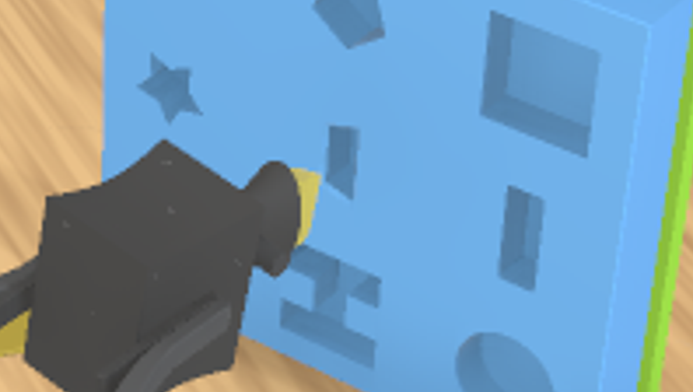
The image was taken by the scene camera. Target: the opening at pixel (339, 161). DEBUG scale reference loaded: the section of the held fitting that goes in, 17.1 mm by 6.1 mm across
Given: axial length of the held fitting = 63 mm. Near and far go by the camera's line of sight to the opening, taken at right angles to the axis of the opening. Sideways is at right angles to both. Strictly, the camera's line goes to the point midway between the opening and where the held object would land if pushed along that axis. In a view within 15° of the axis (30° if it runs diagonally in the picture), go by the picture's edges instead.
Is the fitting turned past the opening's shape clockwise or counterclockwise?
clockwise
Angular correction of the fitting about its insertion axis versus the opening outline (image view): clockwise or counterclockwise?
counterclockwise
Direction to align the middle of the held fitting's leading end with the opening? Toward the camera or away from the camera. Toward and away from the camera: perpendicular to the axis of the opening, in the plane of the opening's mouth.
Away
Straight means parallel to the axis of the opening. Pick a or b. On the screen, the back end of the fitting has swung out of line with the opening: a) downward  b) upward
b
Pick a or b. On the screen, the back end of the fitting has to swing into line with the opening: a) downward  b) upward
a
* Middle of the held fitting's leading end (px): (306, 197)
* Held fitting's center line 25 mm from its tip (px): (220, 242)
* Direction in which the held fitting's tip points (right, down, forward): [0.73, -0.39, 0.56]
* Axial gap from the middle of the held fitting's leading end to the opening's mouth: 30 mm
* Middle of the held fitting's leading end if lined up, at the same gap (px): (255, 227)
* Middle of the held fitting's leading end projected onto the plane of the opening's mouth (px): (390, 131)
